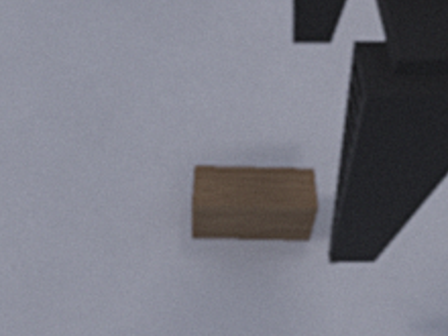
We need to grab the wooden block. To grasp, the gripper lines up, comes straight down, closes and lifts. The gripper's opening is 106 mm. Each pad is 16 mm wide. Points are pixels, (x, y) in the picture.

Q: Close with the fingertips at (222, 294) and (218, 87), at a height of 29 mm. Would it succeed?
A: No
